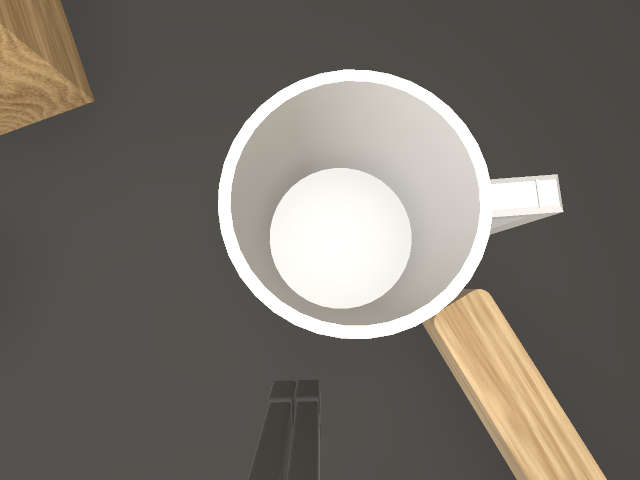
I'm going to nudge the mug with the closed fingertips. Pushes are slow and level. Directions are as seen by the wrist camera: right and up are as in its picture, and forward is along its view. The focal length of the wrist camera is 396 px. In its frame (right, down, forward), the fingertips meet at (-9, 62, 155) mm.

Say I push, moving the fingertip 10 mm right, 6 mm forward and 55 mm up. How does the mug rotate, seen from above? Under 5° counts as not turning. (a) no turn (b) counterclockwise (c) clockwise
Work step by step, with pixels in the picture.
The push goes from (296, 399) to (322, 258).
In the picture, it goes mostly up.
The center of mass is at (359, 225).
The push's line passes left of the center of mass.
Pushing up, left of the center of mass, turns it clockwise.
Answer: c
